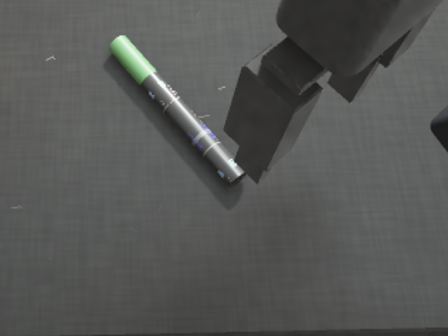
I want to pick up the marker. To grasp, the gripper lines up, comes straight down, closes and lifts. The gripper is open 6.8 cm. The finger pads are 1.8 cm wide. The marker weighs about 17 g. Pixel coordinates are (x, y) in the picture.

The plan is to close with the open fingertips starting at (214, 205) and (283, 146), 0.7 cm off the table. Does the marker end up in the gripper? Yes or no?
Yes
